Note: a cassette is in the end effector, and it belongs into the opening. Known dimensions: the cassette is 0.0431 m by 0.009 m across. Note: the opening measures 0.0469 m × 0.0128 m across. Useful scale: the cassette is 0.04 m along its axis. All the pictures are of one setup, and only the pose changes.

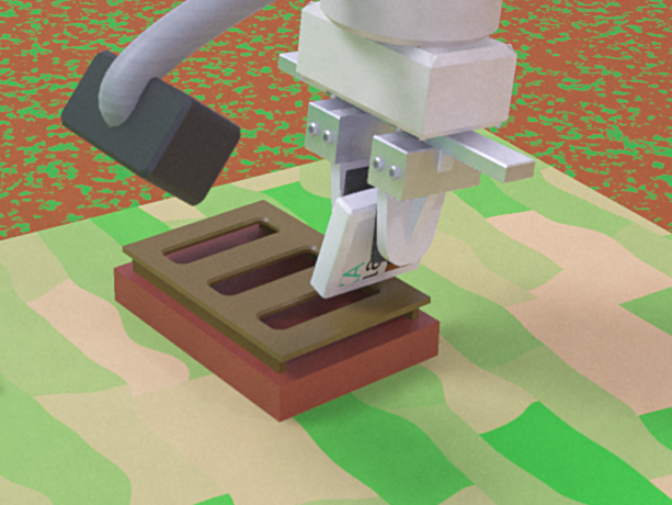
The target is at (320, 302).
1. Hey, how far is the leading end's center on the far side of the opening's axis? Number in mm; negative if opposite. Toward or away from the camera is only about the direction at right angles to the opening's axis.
15
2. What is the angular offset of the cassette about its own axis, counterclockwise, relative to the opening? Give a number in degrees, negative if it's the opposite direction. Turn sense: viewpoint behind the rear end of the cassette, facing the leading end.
-2
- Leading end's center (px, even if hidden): (364, 277)

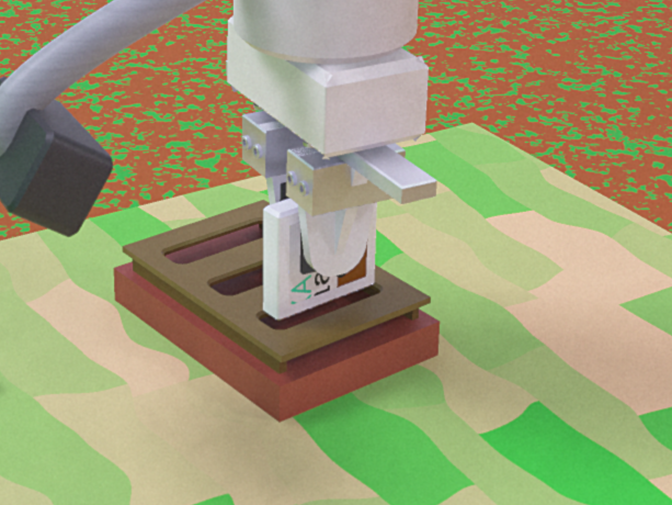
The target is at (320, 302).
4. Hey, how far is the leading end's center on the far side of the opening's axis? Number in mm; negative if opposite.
0
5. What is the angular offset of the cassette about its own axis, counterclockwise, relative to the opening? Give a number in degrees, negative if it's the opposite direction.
0
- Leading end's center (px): (319, 298)

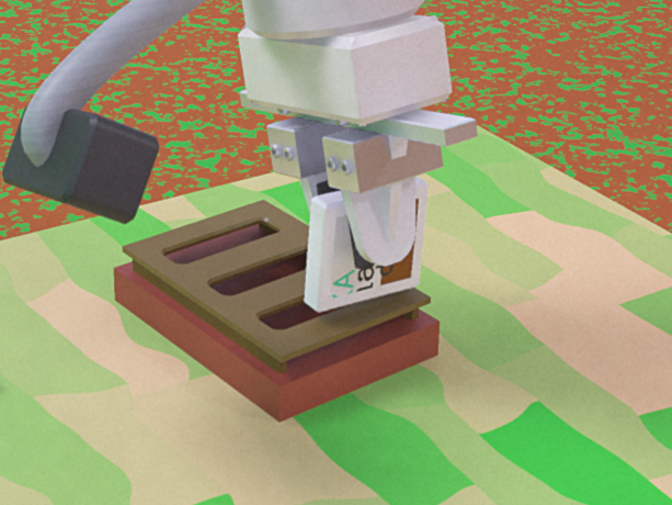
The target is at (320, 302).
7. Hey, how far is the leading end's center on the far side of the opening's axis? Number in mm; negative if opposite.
0
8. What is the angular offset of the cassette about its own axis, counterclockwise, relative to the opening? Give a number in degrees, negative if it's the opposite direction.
-5
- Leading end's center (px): (362, 295)

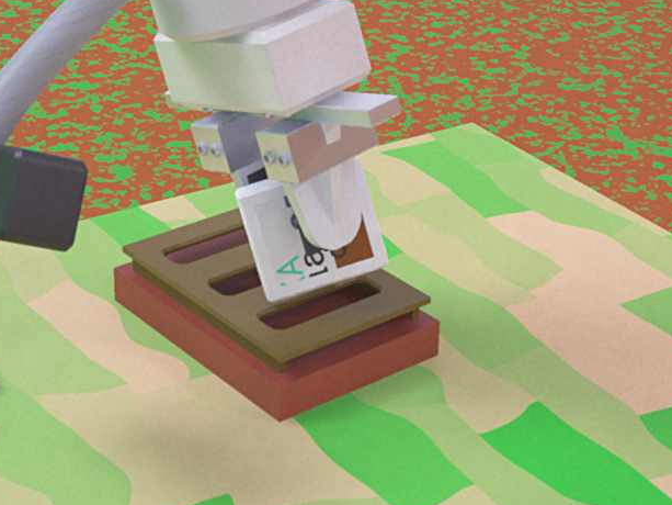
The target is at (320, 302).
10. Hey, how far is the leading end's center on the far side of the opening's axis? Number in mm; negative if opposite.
-1
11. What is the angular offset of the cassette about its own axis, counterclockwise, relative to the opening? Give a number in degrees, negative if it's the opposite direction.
-28
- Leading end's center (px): (327, 281)

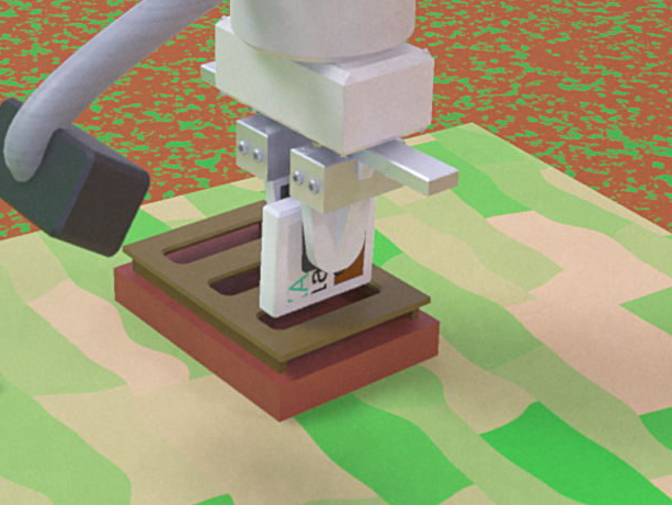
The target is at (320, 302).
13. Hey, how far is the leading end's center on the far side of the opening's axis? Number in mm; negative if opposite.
0
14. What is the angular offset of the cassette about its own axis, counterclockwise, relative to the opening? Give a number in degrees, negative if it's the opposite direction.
0
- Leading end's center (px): (315, 296)

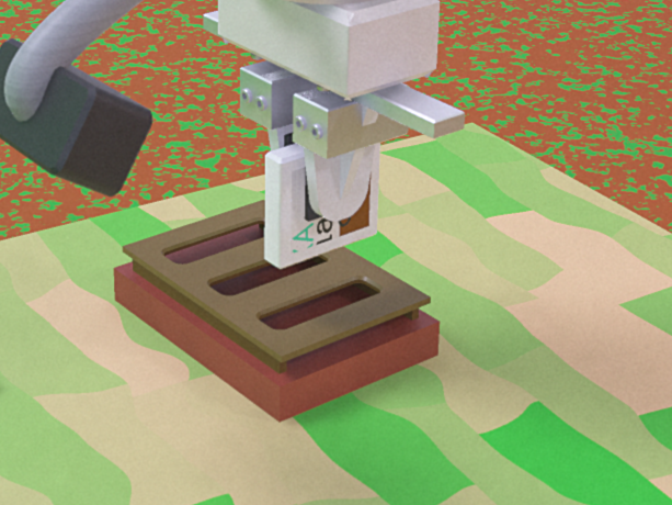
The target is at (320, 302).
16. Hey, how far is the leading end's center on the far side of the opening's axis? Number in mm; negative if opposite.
0
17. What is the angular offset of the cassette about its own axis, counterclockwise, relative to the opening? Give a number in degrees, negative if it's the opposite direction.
0
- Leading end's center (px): (321, 248)

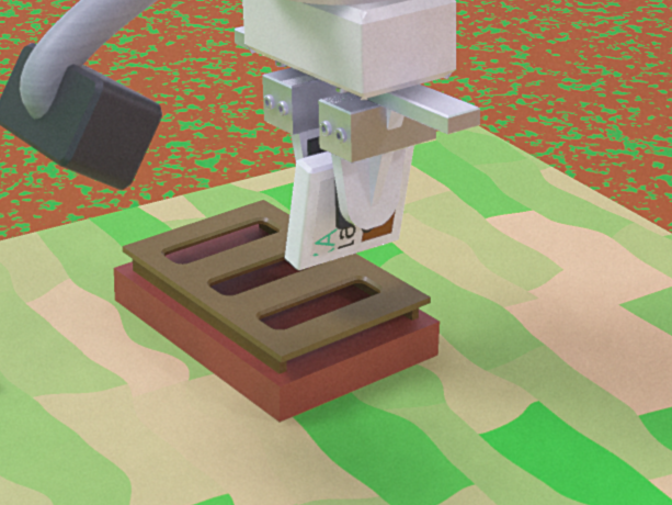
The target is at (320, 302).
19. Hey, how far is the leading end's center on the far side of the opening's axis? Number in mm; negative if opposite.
5
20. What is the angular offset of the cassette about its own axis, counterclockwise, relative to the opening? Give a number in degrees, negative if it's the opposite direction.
-4
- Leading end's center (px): (342, 250)

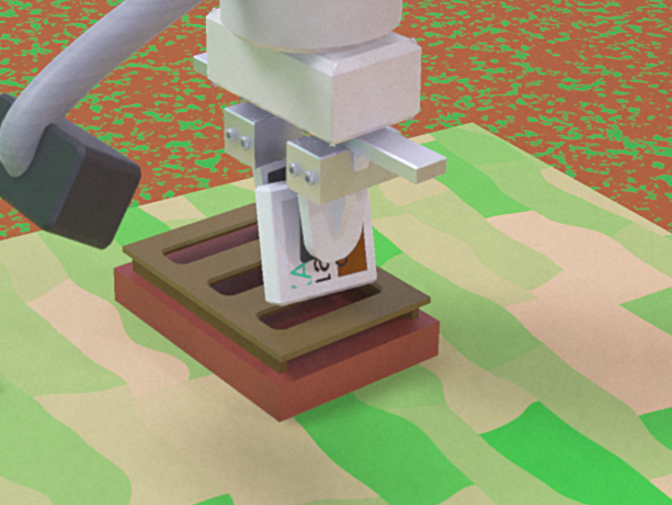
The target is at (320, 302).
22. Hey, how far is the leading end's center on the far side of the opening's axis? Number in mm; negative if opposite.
0
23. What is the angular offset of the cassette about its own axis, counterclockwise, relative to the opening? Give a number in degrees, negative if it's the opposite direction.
0
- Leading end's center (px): (322, 292)
